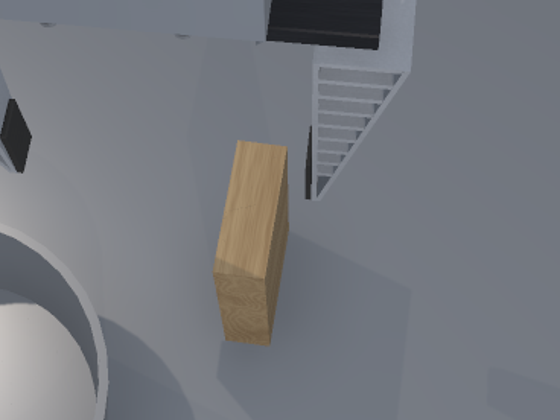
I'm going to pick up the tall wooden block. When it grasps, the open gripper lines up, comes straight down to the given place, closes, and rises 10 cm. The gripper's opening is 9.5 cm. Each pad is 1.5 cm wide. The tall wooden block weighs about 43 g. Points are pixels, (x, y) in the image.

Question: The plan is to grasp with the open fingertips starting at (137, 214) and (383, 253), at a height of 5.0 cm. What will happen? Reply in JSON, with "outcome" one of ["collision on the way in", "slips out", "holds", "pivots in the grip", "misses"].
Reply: {"outcome": "holds"}
